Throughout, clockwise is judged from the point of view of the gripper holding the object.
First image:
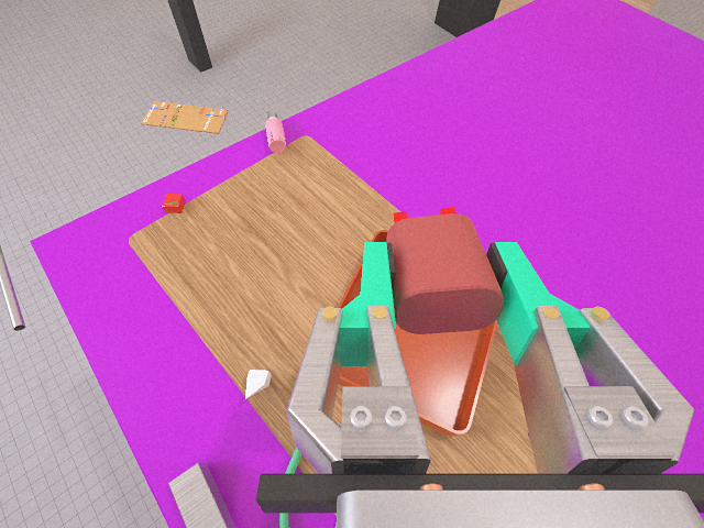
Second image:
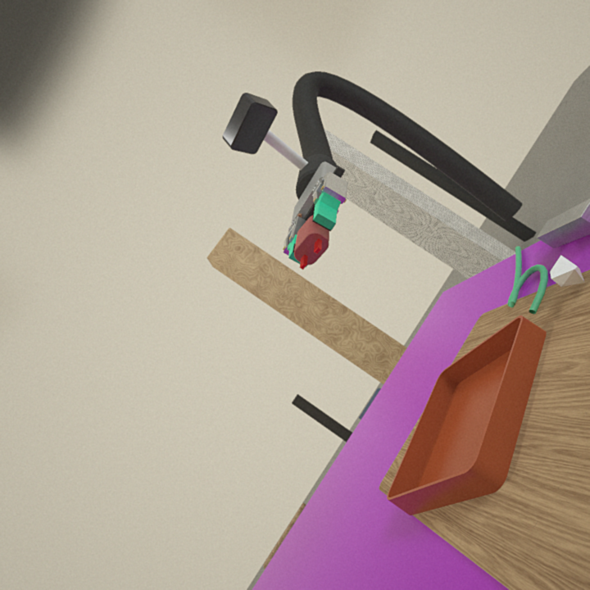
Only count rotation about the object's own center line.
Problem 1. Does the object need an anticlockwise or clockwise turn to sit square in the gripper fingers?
Clockwise
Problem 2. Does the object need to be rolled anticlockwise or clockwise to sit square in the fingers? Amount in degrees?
Clockwise, 7°
